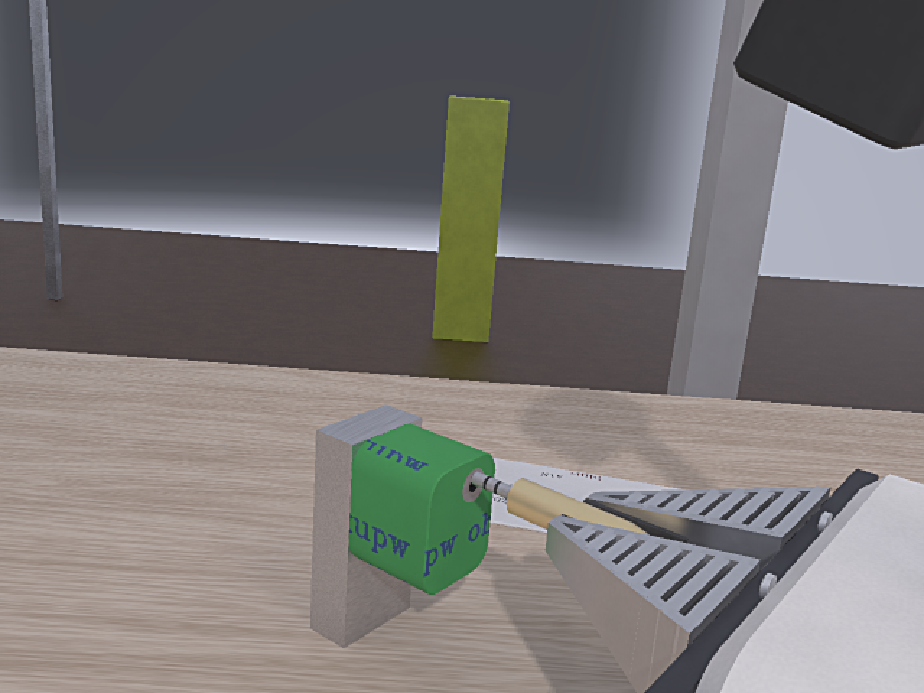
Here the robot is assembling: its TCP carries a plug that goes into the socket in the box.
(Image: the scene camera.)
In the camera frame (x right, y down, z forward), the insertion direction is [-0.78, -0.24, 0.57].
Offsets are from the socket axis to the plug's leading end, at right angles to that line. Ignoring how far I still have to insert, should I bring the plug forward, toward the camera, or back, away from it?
I should bring it back.
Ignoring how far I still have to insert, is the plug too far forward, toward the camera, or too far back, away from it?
It's too far forward.
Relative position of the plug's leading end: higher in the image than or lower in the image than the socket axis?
Higher
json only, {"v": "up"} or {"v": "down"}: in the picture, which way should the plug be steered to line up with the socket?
{"v": "down"}
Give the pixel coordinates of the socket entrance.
[473, 485]
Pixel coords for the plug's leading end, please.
[474, 477]
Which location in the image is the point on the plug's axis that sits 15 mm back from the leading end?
[521, 497]
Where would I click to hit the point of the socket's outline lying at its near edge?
[469, 483]
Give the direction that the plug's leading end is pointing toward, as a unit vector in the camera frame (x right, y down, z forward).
[-0.76, -0.25, 0.60]
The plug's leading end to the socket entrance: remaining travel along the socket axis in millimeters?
5.7 mm
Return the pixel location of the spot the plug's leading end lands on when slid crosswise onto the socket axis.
[490, 492]
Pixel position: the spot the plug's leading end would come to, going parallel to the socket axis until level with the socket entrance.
[456, 470]
